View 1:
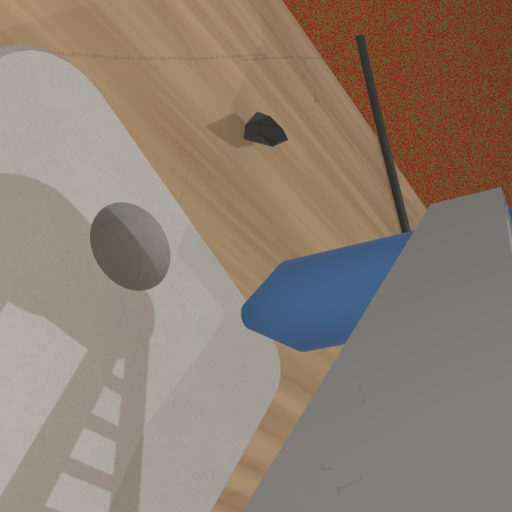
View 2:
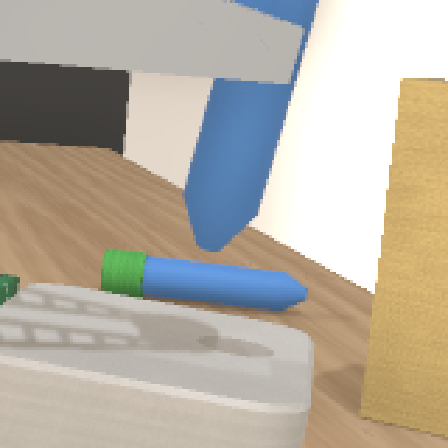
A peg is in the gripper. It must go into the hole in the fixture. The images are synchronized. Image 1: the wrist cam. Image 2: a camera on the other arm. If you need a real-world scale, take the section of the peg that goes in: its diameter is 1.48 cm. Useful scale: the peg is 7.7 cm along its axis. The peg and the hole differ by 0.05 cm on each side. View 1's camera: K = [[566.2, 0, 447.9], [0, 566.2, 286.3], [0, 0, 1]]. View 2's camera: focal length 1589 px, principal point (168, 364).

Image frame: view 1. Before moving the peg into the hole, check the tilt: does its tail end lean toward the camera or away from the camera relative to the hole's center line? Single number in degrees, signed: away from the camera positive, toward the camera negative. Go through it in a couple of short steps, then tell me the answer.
If it were straight, the peg would be seen about 50° from end-on
It's seen about 57° from end-on
Its tail end leans 57 - 50 = 7° away from the camera, so its leading end points toward the camera
Answer: 7
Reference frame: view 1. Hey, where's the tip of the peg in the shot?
(249, 316)
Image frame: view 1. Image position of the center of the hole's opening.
(133, 246)
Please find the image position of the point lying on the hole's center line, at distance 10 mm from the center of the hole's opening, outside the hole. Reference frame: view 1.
(176, 233)
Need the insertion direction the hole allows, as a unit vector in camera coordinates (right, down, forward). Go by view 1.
[-0.92, 0.19, 0.35]
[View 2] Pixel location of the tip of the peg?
(207, 248)
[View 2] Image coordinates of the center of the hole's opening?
(235, 346)
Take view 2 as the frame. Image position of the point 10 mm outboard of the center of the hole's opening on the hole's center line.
(244, 298)
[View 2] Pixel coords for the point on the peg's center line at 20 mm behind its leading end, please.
(236, 147)
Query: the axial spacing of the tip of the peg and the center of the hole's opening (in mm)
20.7
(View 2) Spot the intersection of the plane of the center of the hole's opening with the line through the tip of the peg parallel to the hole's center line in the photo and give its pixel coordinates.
(189, 352)
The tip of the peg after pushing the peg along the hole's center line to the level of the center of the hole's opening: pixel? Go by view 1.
(155, 336)
